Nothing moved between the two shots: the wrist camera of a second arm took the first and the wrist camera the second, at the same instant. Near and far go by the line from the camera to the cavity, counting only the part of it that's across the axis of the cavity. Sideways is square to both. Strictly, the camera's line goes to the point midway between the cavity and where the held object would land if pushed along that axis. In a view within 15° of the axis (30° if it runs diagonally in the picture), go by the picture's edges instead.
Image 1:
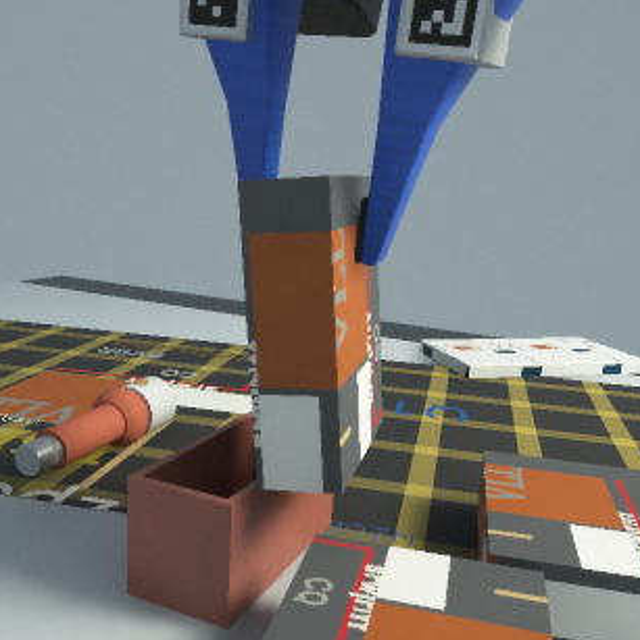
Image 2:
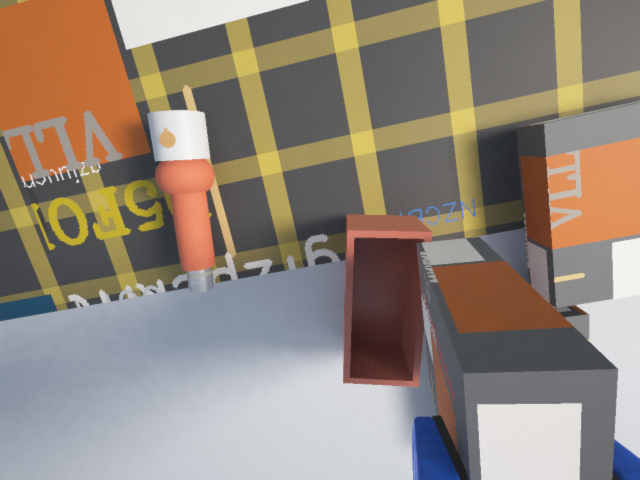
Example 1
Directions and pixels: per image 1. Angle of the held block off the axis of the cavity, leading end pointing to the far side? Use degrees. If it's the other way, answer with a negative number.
-1
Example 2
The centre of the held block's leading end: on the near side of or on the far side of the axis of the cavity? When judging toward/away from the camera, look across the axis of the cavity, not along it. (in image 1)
near side
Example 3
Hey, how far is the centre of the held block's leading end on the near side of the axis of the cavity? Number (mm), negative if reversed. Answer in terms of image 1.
6.7
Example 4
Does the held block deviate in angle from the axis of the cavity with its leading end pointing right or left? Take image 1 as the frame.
right
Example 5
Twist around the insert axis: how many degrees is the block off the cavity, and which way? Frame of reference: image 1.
9°, counterclockwise
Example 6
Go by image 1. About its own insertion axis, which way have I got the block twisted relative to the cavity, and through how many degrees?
Counterclockwise, through 9 degrees.
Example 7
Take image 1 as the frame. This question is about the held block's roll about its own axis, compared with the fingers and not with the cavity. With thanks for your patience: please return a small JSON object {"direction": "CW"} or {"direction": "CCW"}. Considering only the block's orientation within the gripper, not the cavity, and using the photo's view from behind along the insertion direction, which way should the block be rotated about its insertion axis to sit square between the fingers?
{"direction": "CW"}
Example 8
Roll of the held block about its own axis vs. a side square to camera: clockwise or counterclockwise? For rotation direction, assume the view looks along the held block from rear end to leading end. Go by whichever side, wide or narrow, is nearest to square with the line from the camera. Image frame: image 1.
clockwise
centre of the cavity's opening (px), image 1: (243, 450)
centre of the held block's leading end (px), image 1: (327, 451)
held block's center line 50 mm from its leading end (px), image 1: (318, 246)
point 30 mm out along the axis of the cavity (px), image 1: (247, 335)
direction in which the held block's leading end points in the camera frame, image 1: [0.05, 0.98, 0.19]
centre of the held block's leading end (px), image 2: (452, 311)
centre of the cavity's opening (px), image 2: (384, 312)
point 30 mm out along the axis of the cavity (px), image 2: (397, 364)
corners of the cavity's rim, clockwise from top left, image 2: (354, 237), (424, 238), (412, 381), (349, 378)
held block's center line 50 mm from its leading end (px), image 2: (503, 431)
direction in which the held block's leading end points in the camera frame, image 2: [0.17, -0.26, 0.95]
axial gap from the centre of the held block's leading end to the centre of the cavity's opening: 3.4 mm
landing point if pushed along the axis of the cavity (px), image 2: (449, 307)
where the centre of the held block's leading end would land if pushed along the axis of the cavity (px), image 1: (326, 464)
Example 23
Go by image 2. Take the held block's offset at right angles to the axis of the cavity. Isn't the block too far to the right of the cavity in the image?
Yes
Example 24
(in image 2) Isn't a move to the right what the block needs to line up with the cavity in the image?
No
